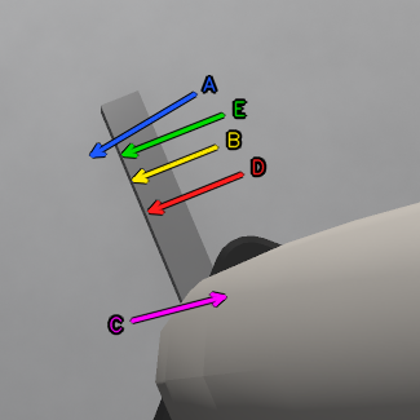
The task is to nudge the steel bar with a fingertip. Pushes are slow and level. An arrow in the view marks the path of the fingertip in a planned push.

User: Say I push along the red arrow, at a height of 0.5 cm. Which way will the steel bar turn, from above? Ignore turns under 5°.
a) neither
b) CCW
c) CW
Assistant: c
